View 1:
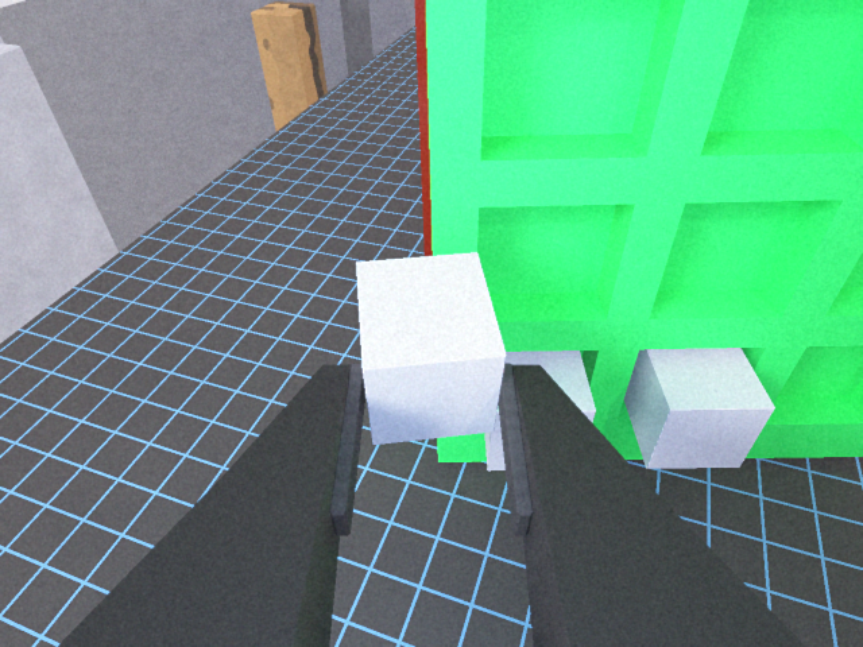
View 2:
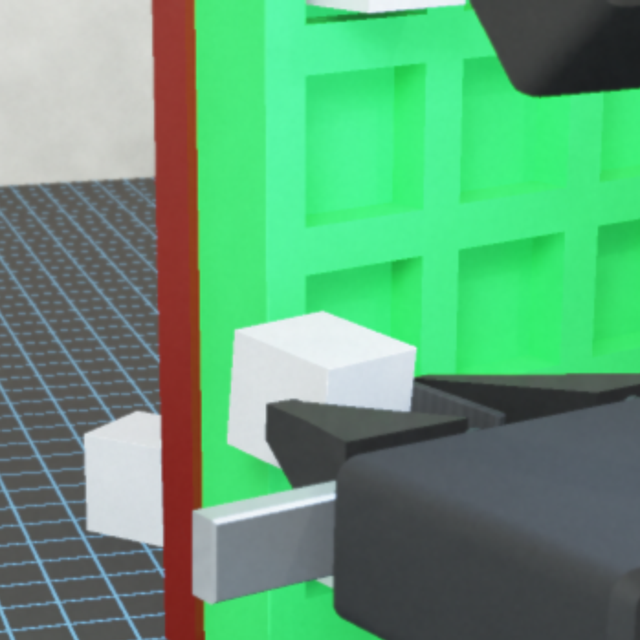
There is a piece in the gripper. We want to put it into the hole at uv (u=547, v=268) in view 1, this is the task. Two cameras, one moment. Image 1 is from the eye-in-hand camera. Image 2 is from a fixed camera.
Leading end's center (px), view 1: (417, 299)
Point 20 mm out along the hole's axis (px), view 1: (564, 336)
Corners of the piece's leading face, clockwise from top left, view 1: (356, 261), (477, 252), (470, 332), (365, 341)
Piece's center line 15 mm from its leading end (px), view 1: (427, 358)
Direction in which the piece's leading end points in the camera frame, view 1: [-0.13, -0.73, 0.67]
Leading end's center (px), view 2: (274, 376)
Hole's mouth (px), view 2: (364, 336)
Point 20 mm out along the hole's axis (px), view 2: (428, 358)
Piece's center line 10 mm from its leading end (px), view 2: (311, 392)
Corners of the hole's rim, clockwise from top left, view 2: (305, 275), (422, 255), (420, 394), (305, 419)
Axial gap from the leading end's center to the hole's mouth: 6.6 mm
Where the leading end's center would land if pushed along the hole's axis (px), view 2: (254, 369)
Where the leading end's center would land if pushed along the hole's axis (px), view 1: (418, 279)
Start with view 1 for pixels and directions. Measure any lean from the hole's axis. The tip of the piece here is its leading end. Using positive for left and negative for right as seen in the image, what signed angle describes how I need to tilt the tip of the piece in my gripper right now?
-6.5°
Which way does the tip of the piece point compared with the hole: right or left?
Left
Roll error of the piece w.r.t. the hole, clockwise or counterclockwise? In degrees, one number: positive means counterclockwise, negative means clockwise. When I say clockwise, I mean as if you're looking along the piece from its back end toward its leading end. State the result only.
-1.3
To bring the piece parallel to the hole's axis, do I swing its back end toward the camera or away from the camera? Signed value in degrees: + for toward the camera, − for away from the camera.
+6.3
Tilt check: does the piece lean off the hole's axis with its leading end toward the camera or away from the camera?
Toward
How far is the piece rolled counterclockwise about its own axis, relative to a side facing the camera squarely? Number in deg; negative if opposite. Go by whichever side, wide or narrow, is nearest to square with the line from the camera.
-5.7
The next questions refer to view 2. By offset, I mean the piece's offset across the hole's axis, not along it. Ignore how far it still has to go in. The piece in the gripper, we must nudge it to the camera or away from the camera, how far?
Away from the camera, 22.9 mm.
